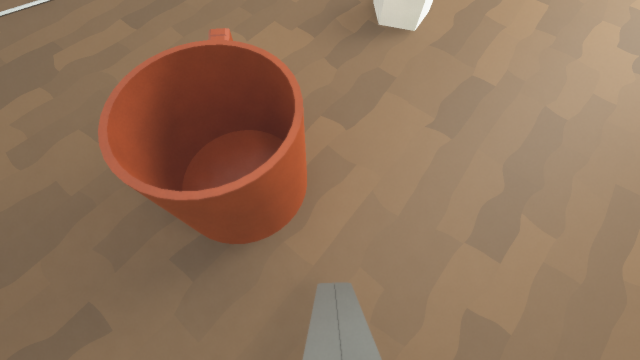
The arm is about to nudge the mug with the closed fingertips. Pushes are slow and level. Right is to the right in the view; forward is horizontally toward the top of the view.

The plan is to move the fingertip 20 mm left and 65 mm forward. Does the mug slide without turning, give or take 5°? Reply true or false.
false

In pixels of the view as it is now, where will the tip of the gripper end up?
[294, 156]

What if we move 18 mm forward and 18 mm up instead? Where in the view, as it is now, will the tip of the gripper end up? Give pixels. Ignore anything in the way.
[335, 233]

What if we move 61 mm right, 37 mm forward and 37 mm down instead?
[426, 226]

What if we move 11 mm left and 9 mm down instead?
[309, 287]
